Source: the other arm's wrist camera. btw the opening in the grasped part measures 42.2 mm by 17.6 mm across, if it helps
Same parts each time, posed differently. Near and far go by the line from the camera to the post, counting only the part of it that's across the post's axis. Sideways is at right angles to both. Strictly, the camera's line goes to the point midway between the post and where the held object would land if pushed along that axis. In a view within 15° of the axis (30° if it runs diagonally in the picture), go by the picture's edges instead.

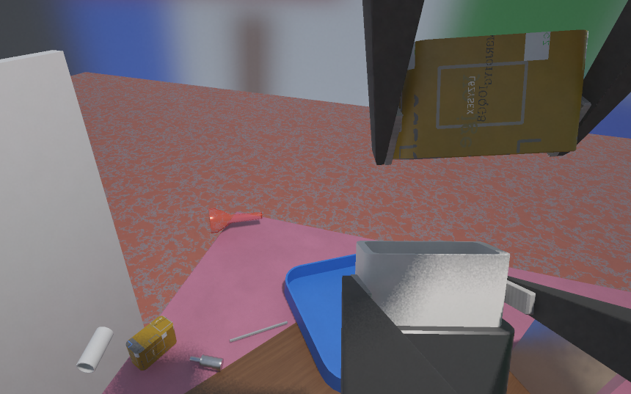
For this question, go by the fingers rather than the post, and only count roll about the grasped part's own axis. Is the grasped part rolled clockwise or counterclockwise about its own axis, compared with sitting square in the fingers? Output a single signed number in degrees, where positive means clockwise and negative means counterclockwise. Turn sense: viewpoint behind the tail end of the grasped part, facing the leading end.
0
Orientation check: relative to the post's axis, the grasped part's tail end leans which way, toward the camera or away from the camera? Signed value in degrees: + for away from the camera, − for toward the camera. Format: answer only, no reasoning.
-1
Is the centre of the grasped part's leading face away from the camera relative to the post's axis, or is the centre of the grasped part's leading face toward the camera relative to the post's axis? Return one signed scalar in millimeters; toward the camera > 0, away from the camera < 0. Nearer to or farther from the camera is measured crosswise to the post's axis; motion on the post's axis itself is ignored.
-8.4
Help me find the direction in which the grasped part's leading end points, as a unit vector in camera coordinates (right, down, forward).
[0.05, 0.98, 0.18]

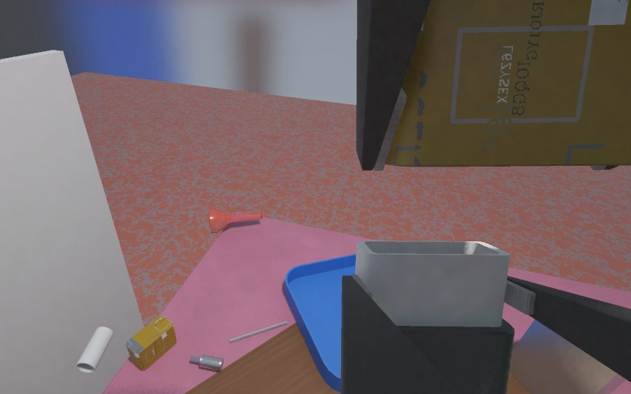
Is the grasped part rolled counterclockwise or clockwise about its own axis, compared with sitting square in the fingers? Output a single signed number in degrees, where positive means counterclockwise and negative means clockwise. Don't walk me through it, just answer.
-4
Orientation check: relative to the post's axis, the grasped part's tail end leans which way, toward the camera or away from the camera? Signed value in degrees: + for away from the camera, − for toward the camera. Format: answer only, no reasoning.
-1
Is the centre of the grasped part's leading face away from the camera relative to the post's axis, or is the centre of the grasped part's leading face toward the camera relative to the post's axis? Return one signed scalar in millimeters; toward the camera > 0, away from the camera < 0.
22.6
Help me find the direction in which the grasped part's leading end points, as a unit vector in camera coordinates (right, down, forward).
[0.01, 0.98, 0.20]
